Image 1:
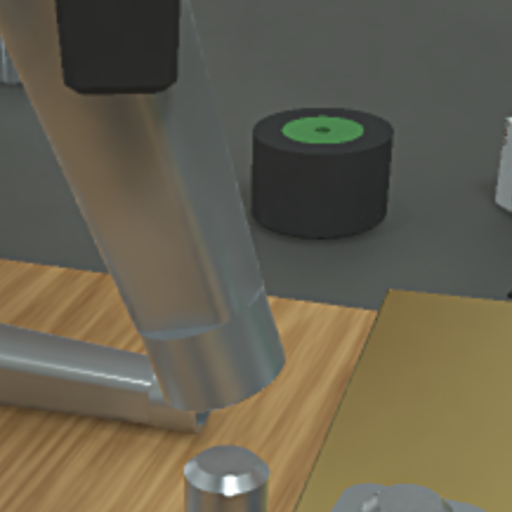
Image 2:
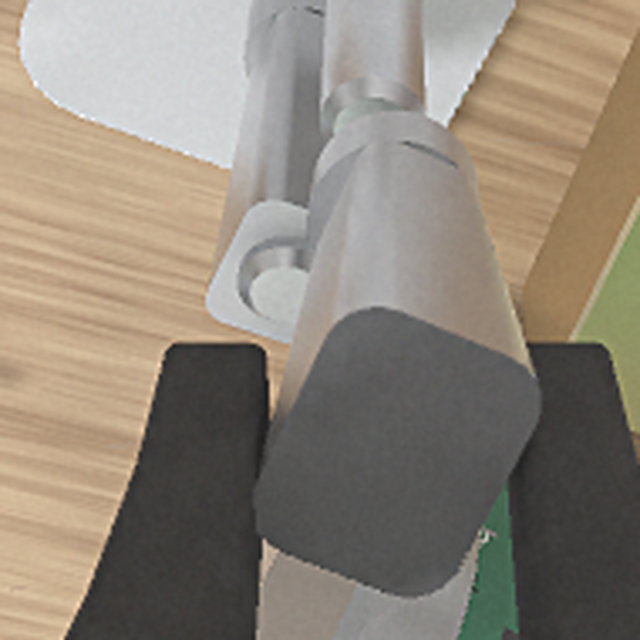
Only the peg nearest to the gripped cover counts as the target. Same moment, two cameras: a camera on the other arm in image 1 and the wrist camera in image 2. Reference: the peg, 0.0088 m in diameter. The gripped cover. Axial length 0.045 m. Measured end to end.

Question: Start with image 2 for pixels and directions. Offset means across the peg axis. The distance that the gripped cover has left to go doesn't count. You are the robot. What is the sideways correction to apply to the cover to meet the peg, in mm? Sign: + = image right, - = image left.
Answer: -2 mm
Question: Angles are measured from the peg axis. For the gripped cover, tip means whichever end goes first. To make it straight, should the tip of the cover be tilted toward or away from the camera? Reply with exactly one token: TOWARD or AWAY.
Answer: TOWARD
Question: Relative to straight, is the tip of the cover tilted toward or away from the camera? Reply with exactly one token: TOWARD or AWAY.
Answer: AWAY
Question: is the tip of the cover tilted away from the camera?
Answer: yes
